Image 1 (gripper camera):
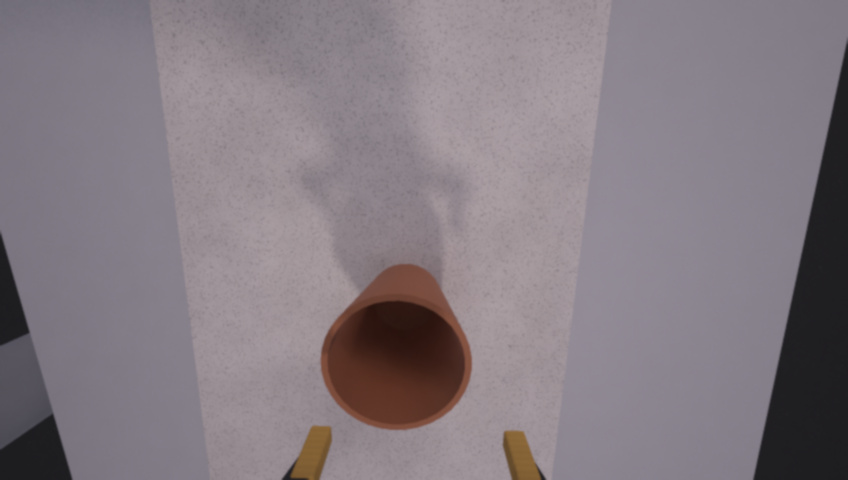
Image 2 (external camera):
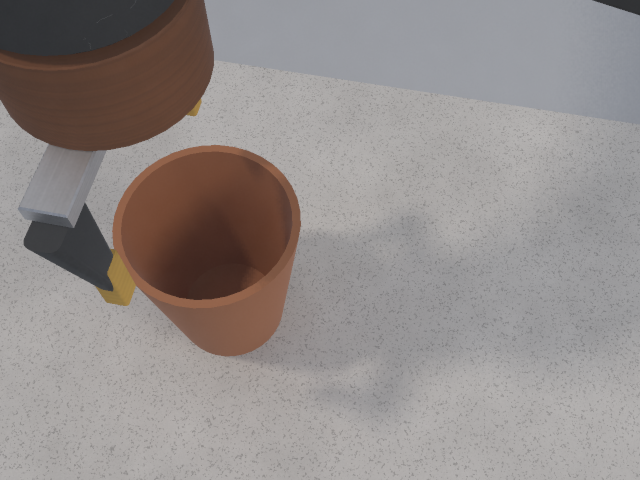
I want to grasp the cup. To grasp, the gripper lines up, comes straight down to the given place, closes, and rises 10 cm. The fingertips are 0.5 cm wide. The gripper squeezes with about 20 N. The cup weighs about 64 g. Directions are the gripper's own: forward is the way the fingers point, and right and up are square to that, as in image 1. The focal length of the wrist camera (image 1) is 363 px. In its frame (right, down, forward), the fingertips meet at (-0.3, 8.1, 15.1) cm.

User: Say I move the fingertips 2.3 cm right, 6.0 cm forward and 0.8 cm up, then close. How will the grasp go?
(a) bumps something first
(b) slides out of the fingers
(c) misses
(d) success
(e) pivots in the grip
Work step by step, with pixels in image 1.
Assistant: Open fingertips: (398, 344) and (523, 347)
Their height above the table: 6.7 cm
Way in: clear.
The fingers overlap it by 2.3 cm from their tips.
Width at the pads: 0.6 cm
Once gripped, the pads press on it about 5° from head-on.
Weight: about 64 g
Center of mass: (402, 323), 3.6 cm horizontally from the middle of where it's gripped
The pads can hold that.
Answer: d

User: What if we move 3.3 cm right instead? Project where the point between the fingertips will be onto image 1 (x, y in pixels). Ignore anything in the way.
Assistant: (497, 438)

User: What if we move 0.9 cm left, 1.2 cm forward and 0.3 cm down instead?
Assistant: (397, 421)
